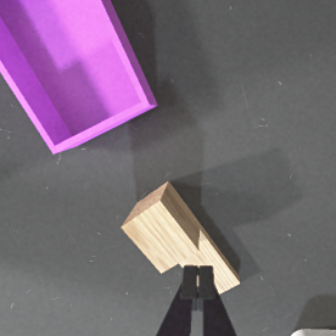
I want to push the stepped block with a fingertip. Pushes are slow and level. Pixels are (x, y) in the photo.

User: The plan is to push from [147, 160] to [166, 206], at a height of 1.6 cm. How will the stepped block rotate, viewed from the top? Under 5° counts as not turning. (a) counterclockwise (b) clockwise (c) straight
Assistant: c
